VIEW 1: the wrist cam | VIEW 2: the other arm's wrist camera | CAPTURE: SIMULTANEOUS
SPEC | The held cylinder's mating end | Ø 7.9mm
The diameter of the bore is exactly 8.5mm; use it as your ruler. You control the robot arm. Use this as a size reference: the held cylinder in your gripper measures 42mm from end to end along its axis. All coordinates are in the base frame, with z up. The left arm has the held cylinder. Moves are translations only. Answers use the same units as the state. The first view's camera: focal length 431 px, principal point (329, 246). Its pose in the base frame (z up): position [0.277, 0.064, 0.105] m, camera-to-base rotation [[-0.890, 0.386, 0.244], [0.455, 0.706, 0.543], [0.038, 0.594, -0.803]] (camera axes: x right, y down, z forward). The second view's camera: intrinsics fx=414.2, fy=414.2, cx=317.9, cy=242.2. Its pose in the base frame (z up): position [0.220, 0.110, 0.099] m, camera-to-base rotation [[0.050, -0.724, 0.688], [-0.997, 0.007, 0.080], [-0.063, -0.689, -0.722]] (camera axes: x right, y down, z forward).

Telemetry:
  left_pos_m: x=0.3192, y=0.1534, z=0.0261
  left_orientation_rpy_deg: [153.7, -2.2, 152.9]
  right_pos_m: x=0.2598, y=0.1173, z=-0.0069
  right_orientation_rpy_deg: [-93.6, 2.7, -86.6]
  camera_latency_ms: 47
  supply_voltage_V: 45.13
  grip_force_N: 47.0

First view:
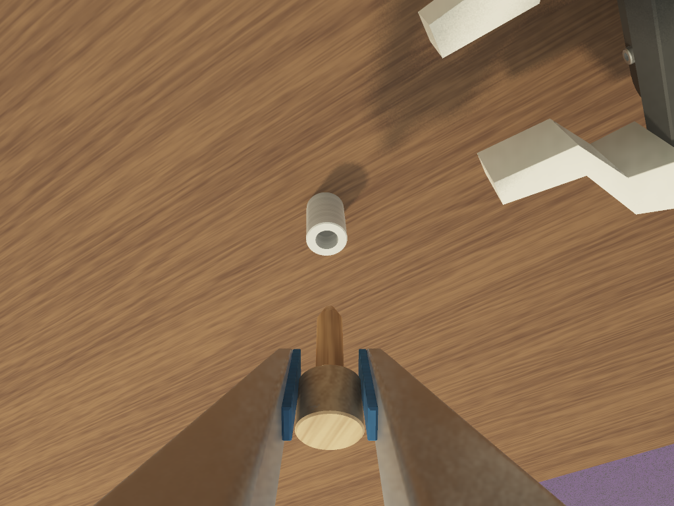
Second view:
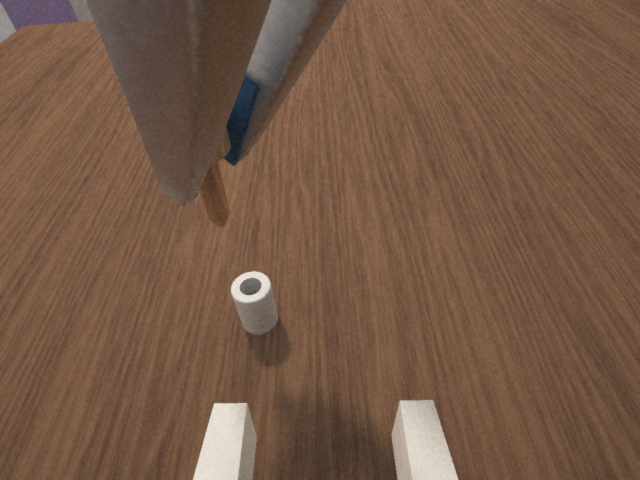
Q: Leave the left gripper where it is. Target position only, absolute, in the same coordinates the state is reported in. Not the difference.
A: x=0.3192, y=0.1534, z=0.0261
